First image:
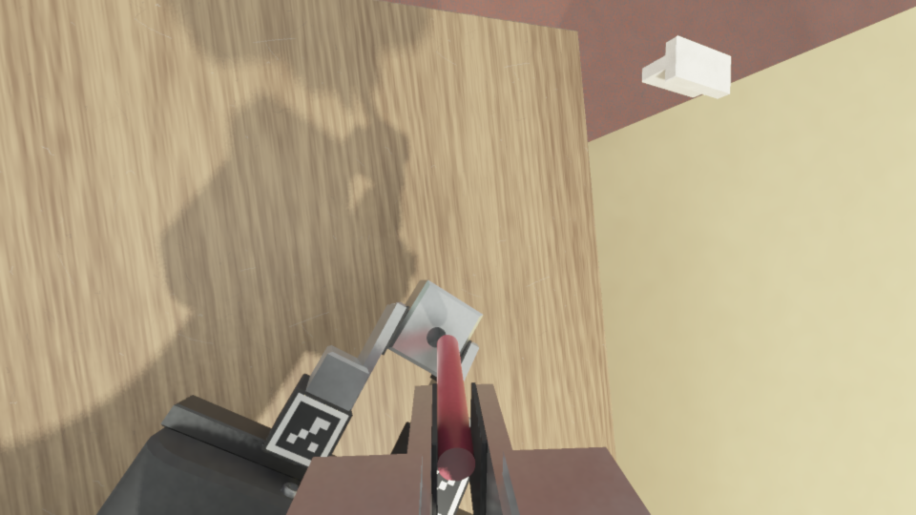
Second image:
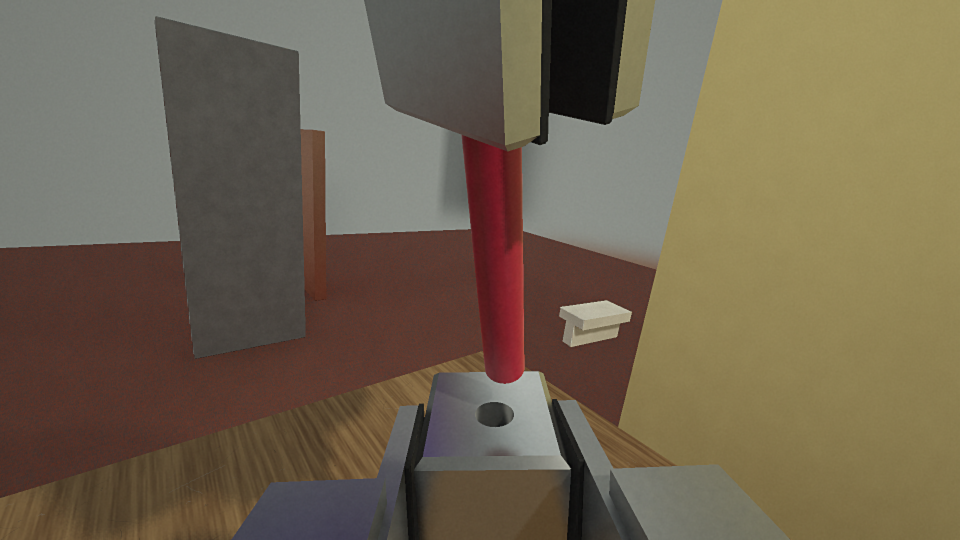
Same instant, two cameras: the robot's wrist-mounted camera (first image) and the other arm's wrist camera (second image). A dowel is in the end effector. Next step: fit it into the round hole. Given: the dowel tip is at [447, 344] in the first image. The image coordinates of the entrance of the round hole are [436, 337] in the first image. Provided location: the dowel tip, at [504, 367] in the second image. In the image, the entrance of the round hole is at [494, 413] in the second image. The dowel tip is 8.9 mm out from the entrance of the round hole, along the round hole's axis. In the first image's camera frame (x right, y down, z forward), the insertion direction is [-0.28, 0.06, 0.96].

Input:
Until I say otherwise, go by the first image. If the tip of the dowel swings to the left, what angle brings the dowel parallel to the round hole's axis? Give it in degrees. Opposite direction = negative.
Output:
13

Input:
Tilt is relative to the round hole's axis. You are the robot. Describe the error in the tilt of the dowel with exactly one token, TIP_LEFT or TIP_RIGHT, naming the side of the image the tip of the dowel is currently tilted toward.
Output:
TIP_RIGHT

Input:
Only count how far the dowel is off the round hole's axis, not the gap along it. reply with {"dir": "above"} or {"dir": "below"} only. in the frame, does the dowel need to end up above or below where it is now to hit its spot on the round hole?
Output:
{"dir": "above"}

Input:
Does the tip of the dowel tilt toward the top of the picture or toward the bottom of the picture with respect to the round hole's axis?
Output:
Up

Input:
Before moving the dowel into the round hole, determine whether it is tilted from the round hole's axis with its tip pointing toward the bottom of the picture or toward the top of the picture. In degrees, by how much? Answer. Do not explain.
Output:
Up, 14°

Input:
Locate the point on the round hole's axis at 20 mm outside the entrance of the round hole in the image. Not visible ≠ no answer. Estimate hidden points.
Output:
[453, 348]

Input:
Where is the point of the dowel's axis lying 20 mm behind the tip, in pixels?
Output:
[450, 378]

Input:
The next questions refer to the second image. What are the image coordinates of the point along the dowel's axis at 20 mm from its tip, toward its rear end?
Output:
[498, 266]

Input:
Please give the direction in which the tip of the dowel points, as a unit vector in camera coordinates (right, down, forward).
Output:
[0.07, 0.81, 0.57]

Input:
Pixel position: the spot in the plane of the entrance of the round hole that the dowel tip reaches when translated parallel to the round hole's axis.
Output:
[504, 414]

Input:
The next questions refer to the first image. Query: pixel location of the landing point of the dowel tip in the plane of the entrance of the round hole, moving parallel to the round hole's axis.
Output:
[440, 340]

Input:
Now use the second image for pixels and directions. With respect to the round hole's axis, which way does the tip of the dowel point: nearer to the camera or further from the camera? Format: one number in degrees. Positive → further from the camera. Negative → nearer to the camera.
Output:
19

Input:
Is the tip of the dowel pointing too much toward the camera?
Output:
No
